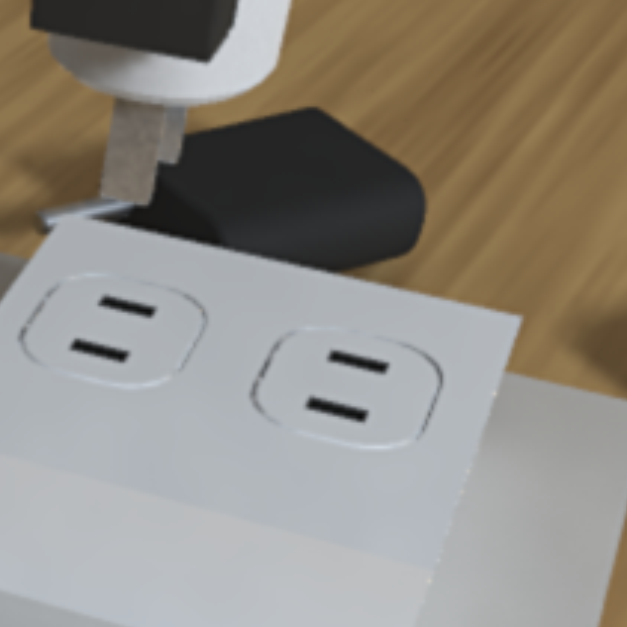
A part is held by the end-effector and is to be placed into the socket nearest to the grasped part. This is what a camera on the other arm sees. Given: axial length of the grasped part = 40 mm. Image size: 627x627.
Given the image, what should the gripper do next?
It's lined up and straight, so guide it straight in.
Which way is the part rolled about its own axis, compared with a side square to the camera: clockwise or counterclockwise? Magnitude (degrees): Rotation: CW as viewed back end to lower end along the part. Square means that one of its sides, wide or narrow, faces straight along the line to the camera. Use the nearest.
Clockwise, 12.2°
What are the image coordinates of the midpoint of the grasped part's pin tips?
(139, 178)
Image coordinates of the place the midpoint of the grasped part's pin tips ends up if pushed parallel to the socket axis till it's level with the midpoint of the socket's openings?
(112, 328)
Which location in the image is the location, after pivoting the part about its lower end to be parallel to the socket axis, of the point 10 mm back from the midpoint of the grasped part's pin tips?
(152, 102)
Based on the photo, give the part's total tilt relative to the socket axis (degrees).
0.3°
